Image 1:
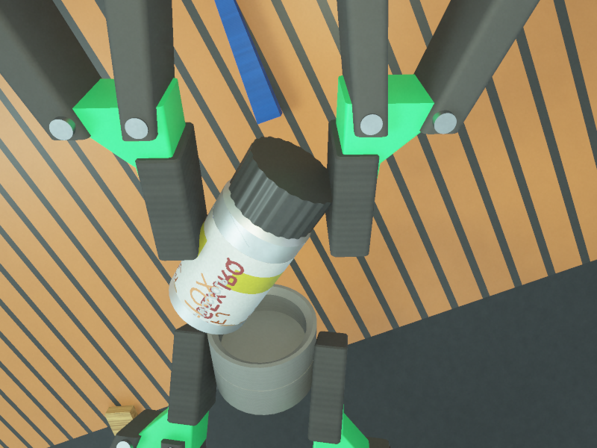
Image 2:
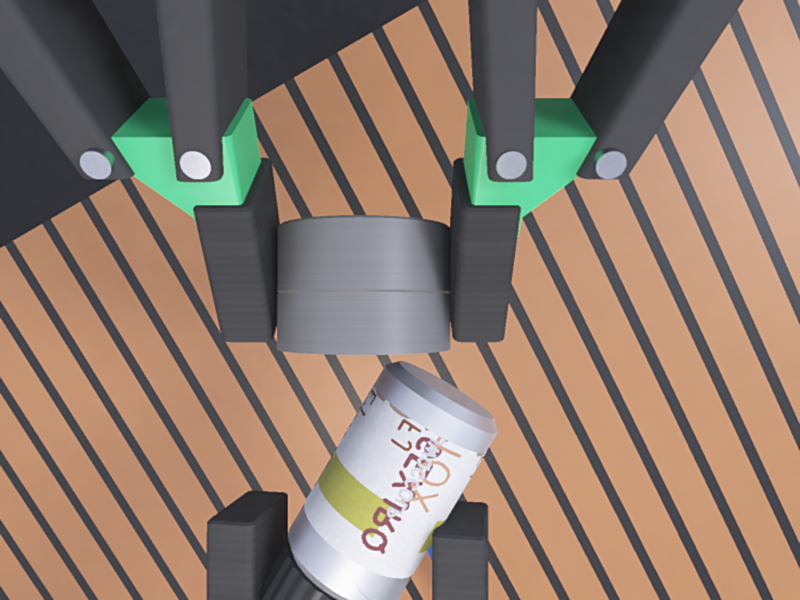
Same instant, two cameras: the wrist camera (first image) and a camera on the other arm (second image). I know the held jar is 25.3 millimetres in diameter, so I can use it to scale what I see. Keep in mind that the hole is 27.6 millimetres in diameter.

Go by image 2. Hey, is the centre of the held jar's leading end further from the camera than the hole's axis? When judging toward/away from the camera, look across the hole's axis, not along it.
No
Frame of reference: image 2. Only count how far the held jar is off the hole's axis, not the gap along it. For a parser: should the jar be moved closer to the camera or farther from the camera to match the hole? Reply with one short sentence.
It should be moved farther from the camera.
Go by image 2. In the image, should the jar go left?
Yes
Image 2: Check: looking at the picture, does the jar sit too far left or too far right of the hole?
Too far right
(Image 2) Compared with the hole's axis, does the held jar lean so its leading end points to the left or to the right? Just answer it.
Right
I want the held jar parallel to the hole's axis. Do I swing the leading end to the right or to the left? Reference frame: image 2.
Left
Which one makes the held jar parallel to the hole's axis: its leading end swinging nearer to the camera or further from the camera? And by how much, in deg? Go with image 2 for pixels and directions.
3 degrees further
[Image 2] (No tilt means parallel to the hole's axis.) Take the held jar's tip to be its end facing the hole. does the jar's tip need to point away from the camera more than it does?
yes
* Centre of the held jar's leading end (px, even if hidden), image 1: (207, 302)
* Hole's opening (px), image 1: (262, 321)
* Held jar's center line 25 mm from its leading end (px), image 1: (243, 247)
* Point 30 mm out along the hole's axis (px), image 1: (256, 246)
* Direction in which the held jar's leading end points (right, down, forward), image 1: [-0.50, 0.69, 0.53]
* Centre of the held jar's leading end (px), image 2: (446, 388)
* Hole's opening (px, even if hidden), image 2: (364, 348)
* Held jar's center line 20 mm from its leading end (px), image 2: (394, 476)
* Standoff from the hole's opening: 7.8 mm
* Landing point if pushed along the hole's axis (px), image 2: (446, 349)
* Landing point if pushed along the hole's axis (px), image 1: (210, 319)
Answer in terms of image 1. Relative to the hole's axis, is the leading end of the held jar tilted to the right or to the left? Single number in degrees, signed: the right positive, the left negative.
-29
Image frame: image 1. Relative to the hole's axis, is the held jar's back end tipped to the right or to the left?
Right
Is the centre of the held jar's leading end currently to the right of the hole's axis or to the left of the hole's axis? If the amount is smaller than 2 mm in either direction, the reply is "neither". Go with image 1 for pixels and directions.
Left
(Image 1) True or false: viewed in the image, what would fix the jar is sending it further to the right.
True
